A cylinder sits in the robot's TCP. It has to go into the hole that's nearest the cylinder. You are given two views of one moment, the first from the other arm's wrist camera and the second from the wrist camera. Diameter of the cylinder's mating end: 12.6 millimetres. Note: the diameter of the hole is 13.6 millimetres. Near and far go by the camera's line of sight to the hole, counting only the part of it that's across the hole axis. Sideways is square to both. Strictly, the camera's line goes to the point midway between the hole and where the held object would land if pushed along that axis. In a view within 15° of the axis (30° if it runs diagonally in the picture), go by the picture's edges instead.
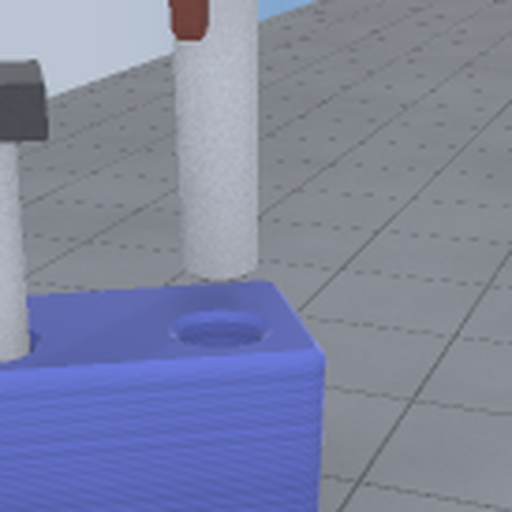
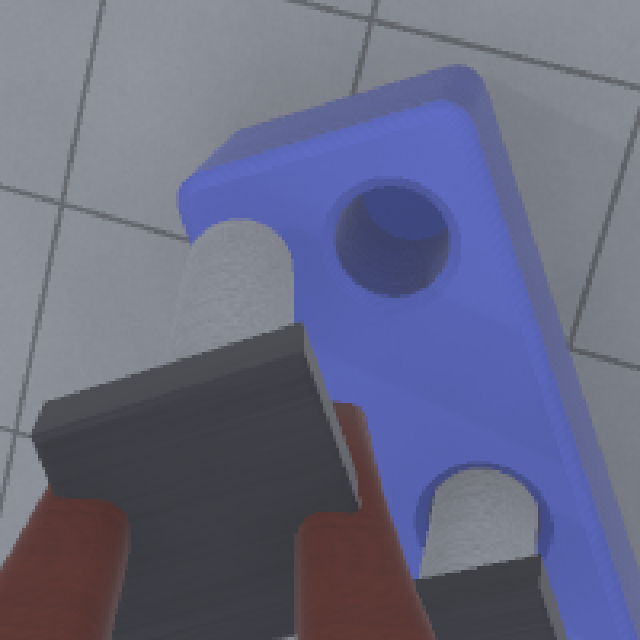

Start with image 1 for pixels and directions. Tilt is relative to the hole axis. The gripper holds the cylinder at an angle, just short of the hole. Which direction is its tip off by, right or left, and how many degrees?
Right, 2 degrees
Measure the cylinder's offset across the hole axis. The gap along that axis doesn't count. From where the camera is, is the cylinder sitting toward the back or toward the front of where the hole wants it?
back
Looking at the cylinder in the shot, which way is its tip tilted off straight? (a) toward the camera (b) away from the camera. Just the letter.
b
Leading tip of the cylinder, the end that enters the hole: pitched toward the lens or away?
Away
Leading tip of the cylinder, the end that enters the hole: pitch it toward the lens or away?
Toward the lens
